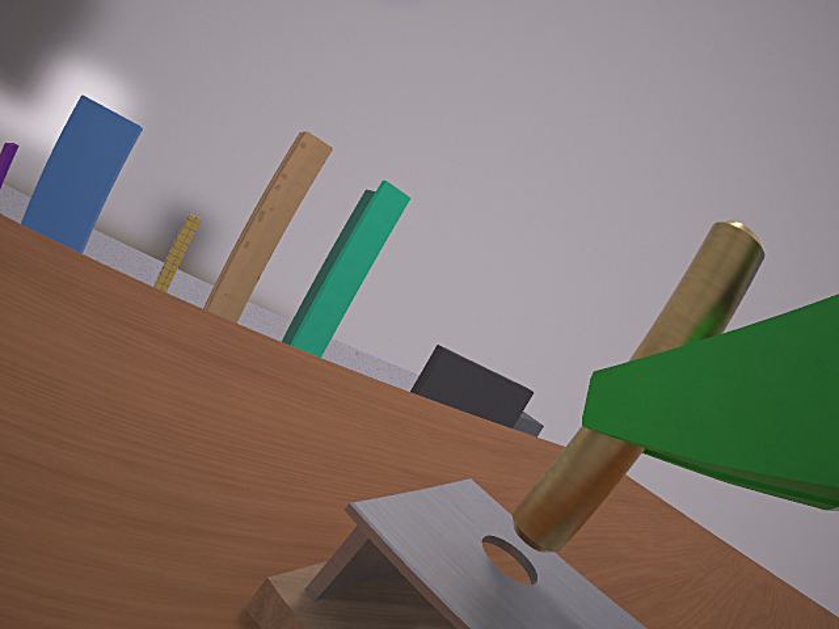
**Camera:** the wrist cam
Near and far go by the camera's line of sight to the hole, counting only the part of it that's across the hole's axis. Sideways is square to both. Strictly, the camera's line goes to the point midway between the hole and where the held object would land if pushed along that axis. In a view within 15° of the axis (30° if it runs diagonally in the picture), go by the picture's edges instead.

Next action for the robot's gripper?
It's lined up and straight, so guide it straight in.

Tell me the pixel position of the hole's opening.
[510, 559]

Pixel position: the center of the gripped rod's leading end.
[530, 537]

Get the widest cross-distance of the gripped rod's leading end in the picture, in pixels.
42

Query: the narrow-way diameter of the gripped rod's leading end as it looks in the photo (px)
14

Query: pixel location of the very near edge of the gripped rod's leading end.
[525, 543]

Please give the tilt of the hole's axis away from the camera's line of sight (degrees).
68

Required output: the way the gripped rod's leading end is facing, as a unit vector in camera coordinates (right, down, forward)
[-0.57, 0.82, 0.10]

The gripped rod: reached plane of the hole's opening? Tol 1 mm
No

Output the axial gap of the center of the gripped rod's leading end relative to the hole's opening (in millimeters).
6.4

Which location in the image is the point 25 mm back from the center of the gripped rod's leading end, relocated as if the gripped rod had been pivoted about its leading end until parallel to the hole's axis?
[614, 436]

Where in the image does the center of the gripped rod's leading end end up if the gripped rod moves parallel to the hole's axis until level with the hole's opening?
[509, 560]
